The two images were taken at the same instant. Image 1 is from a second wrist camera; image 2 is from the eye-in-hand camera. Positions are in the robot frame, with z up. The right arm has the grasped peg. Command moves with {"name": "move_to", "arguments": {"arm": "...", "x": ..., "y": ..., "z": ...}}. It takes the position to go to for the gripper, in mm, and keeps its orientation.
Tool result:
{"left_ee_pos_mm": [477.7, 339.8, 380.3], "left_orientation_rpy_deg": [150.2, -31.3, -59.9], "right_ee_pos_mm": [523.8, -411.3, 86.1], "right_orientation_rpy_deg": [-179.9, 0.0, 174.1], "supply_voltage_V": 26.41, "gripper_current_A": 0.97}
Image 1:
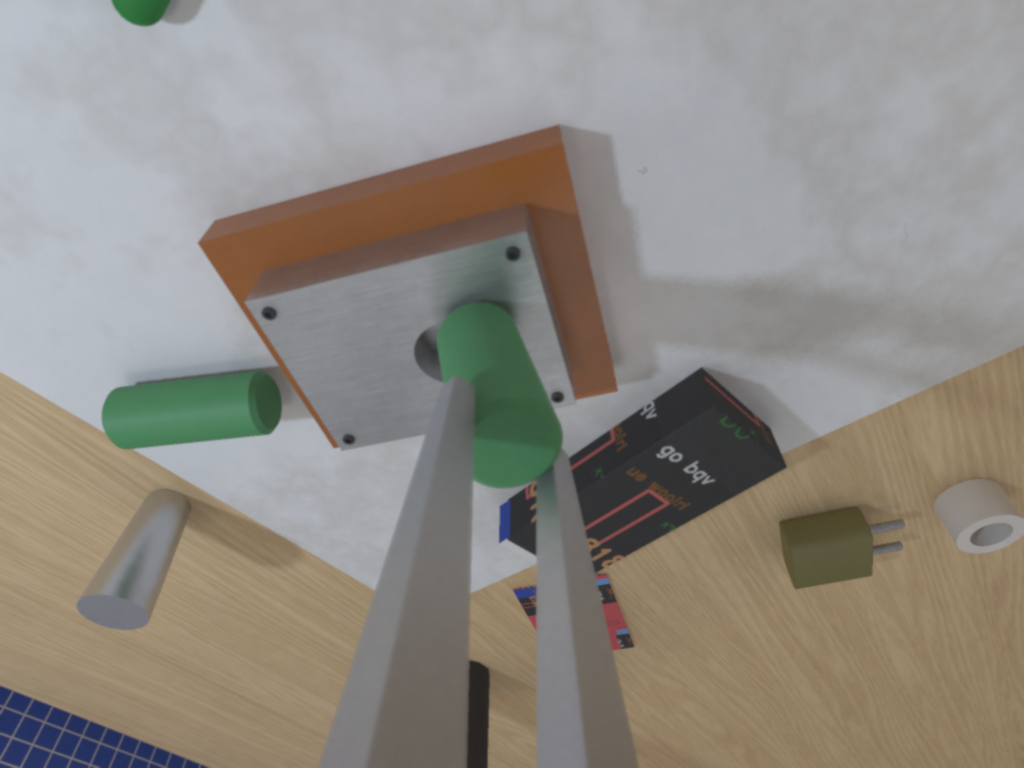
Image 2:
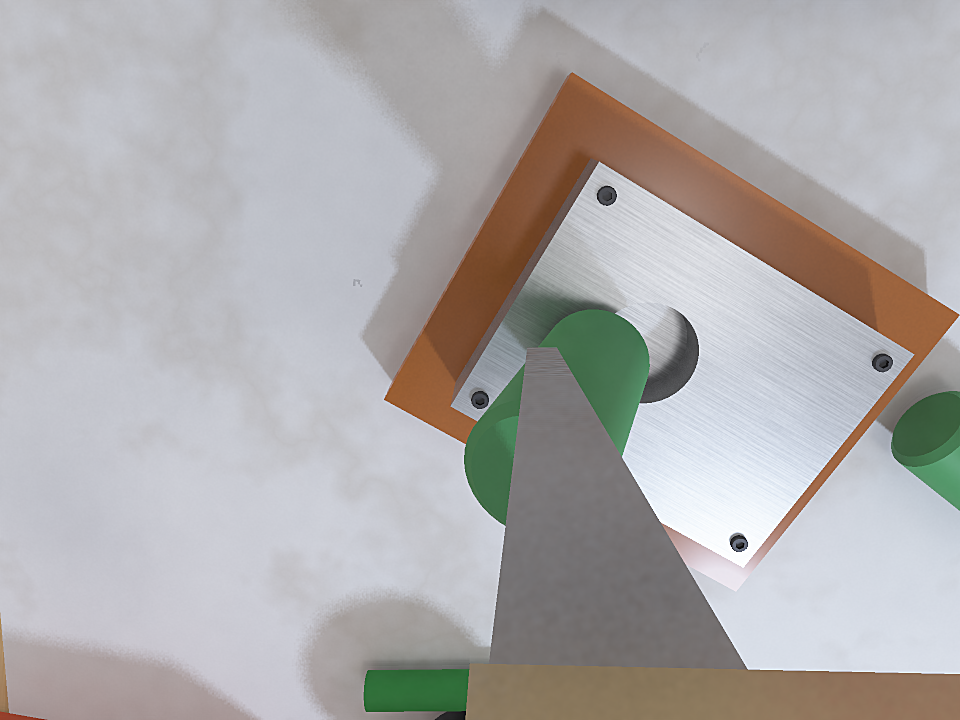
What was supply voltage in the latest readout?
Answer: 26.41 V
